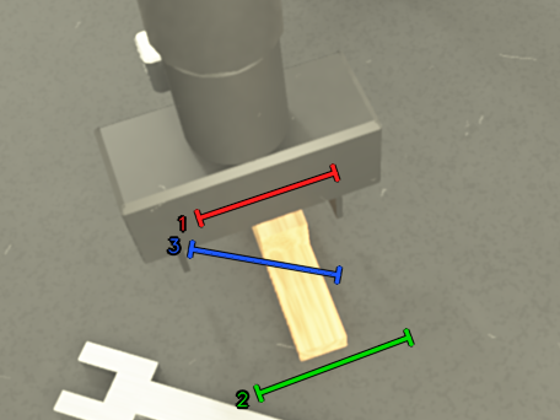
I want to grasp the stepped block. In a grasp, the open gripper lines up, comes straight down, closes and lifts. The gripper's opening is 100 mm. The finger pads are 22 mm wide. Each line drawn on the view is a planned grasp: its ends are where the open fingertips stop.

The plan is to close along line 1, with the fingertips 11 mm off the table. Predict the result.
It's held firmly, and lifts cleanly.
